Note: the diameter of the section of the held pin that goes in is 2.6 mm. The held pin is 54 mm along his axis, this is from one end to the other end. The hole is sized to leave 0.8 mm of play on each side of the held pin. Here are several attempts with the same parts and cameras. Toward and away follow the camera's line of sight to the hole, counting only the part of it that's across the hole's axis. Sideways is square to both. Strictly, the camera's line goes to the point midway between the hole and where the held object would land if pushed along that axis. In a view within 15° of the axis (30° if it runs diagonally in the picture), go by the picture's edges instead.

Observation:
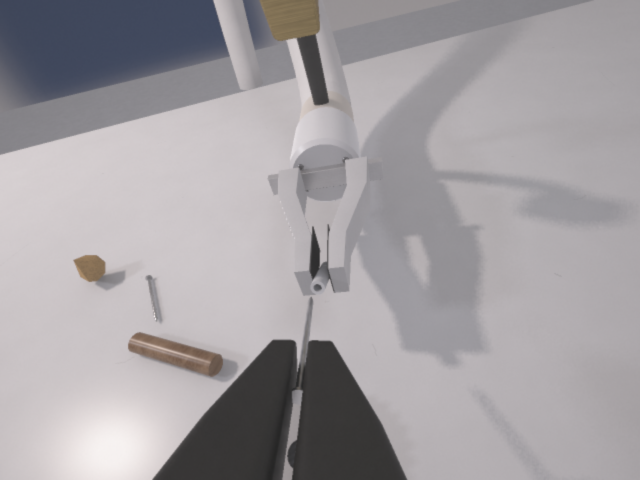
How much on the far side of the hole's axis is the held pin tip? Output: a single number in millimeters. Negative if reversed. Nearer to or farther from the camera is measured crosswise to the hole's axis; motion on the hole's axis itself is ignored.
-1.9
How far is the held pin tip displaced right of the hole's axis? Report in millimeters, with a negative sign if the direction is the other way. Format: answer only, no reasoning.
-0.9

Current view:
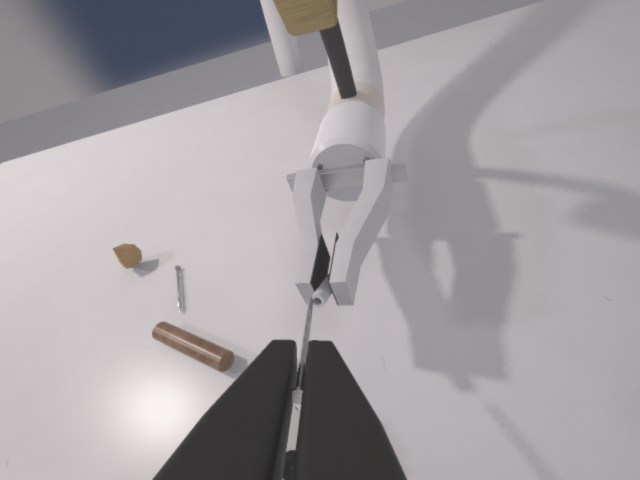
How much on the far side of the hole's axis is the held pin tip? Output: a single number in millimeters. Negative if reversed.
-5.2
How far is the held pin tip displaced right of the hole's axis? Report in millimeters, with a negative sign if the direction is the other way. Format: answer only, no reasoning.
-3.6

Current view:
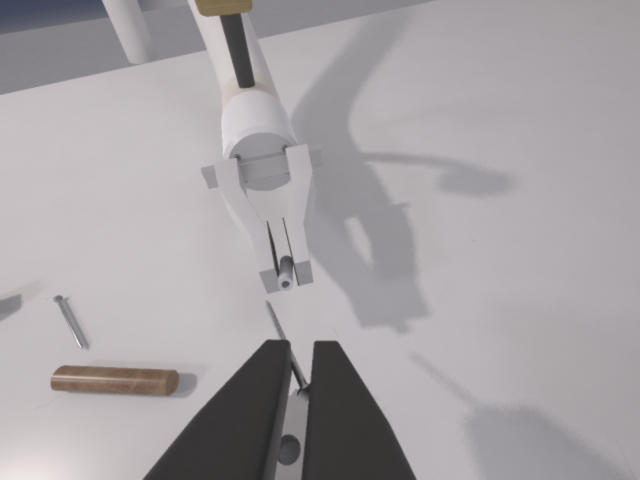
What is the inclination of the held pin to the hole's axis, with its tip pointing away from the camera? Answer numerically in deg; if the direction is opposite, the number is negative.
2.8
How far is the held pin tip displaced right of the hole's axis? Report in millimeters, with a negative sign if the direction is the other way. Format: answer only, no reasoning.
-8.5

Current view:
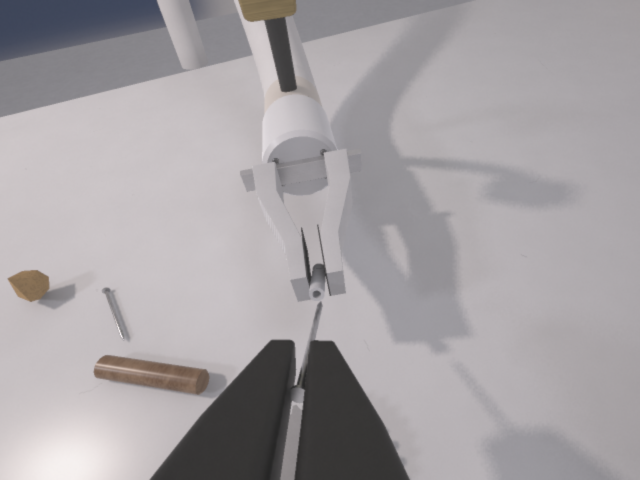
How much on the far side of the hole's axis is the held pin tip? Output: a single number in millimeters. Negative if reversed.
0.0
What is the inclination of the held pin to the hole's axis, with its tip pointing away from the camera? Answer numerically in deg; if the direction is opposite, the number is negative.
2.7
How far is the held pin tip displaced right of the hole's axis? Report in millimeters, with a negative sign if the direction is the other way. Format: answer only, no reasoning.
2.3

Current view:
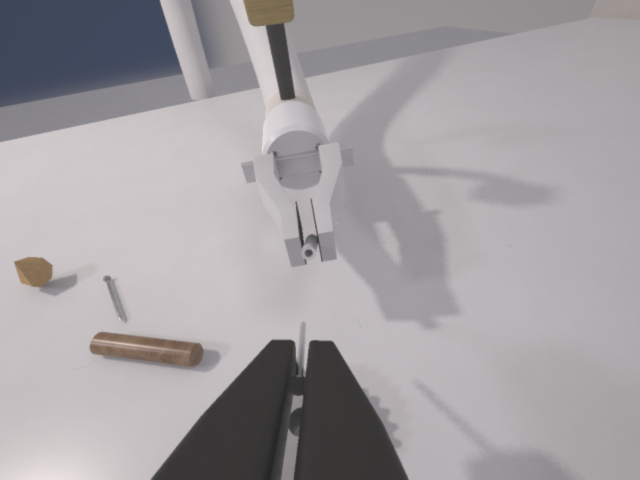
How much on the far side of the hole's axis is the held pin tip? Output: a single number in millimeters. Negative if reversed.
26.5
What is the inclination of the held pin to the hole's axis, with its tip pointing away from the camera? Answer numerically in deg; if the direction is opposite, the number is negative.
10.9

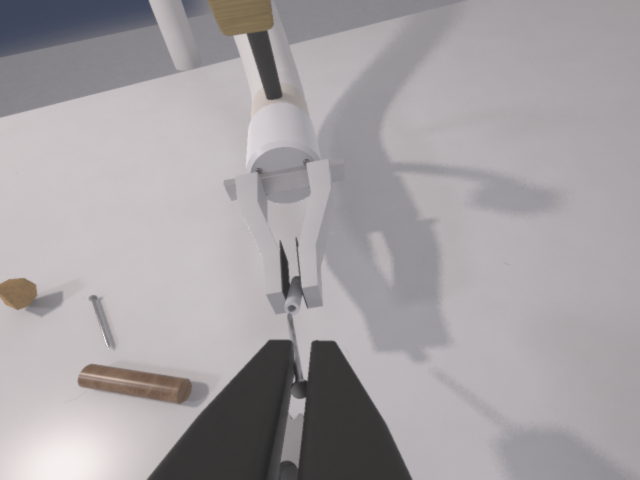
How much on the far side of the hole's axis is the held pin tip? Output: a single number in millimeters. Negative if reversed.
-1.8
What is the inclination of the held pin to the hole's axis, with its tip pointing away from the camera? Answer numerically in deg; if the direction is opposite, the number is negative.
14.0
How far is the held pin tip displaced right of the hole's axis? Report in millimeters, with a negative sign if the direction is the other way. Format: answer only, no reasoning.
-0.9

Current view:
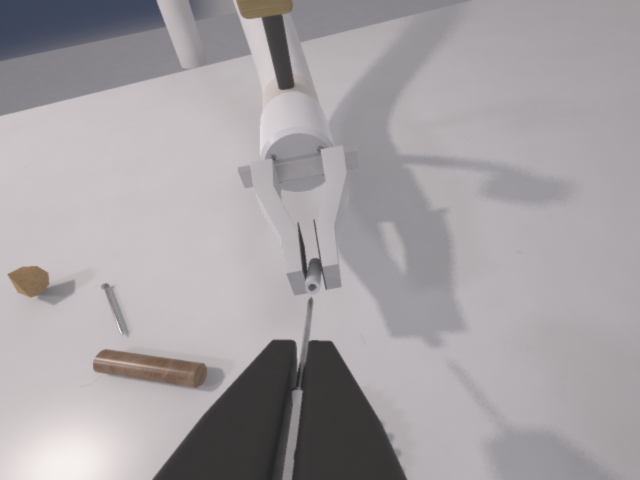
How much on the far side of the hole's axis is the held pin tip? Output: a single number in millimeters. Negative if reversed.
0.0
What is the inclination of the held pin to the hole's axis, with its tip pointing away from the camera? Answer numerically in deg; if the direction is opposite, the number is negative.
0.0
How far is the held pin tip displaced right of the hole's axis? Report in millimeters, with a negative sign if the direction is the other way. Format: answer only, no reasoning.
0.0

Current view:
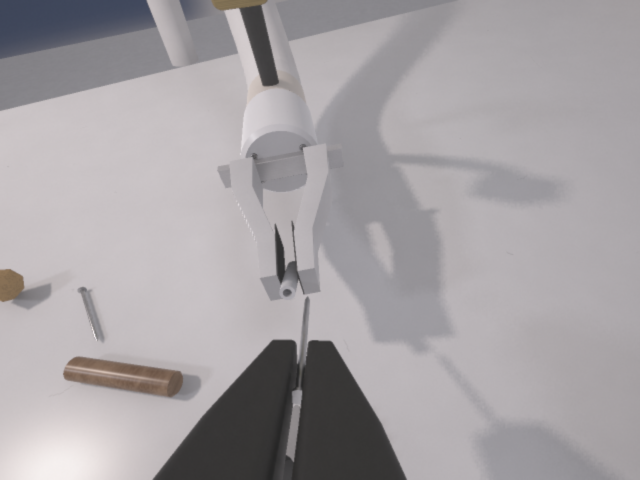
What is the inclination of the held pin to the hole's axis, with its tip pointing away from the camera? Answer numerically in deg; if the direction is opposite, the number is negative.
0.0
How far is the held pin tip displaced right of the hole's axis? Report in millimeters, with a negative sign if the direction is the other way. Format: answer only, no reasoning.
9.4
